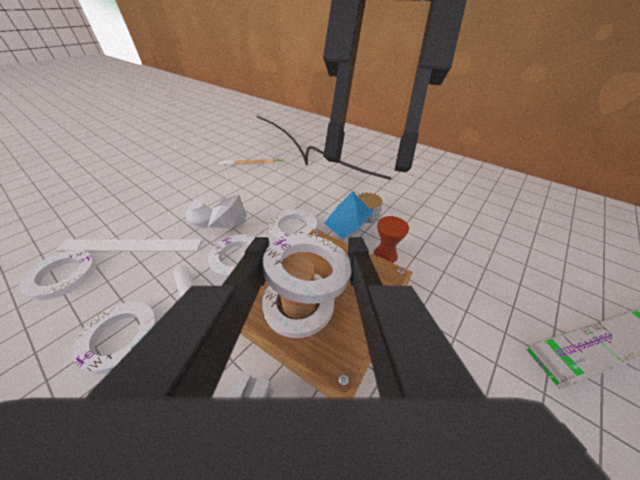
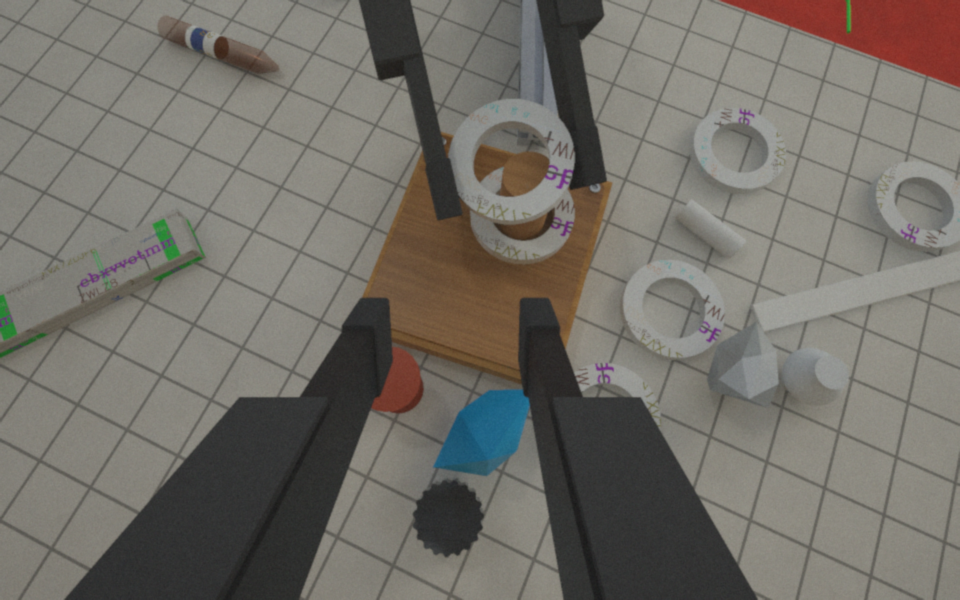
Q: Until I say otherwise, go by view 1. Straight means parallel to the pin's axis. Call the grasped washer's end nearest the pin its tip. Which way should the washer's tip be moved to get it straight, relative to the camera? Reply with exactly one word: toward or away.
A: away

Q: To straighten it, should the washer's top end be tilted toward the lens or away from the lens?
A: Toward the lens, 6 degrees.

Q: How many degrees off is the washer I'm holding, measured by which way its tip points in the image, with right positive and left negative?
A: -10°

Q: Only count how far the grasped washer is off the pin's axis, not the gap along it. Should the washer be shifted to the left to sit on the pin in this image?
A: Yes

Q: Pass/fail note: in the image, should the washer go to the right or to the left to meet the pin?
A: To the left

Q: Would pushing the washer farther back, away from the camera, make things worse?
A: No

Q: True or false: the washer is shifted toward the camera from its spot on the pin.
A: True
